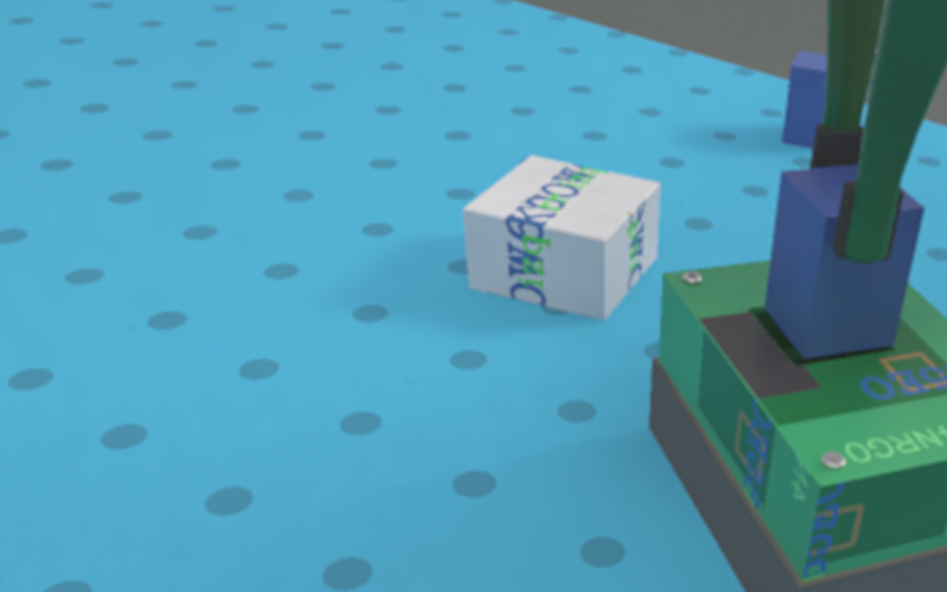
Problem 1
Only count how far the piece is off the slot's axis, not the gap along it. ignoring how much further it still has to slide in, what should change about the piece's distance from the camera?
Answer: make it closer
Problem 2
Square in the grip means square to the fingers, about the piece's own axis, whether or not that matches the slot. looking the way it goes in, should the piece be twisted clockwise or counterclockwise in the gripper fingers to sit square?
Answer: clockwise
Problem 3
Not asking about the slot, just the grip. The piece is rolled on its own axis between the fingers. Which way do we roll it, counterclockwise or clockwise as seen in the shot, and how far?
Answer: Clockwise, 15°
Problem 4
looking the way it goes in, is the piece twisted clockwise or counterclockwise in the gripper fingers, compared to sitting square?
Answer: counterclockwise
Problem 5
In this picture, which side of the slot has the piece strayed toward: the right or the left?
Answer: It has strayed toward the right.
